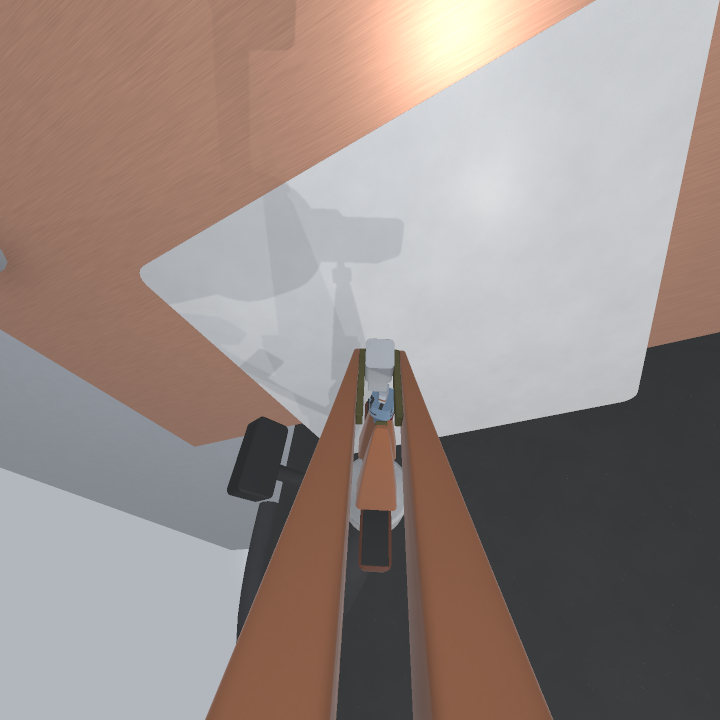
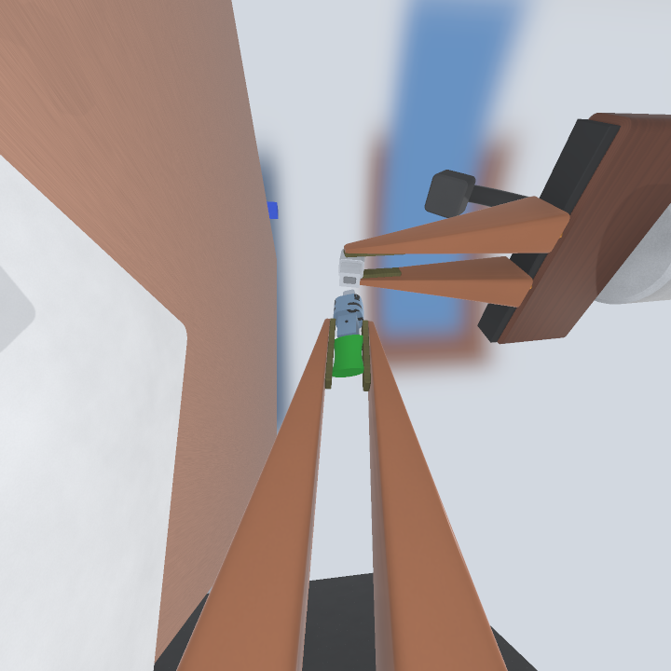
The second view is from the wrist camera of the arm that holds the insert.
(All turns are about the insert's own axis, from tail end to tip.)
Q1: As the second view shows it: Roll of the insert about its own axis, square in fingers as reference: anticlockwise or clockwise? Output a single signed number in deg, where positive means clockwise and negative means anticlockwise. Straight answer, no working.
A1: -18.1
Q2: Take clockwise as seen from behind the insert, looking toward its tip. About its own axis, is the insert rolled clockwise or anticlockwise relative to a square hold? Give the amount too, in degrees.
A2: anticlockwise, 18.1°
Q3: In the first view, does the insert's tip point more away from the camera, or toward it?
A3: toward
